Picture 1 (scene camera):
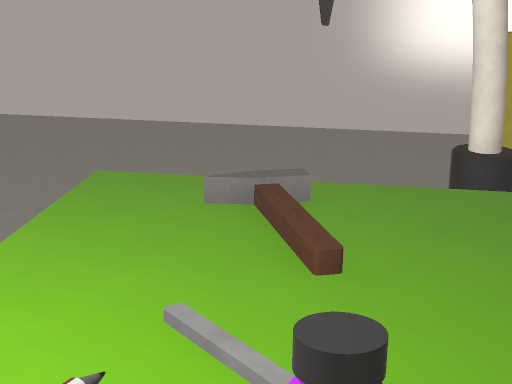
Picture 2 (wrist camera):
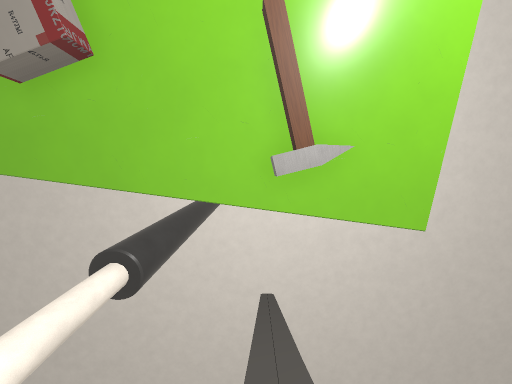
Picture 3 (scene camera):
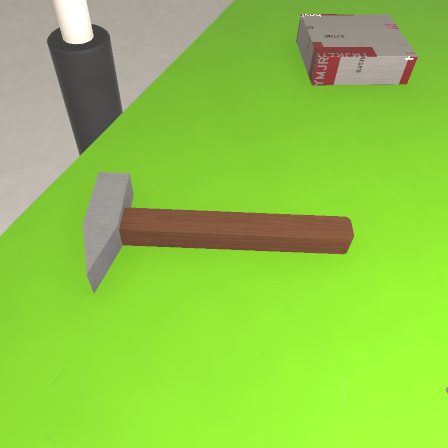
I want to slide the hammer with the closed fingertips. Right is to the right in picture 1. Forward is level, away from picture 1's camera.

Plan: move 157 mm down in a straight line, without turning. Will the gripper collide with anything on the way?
No.
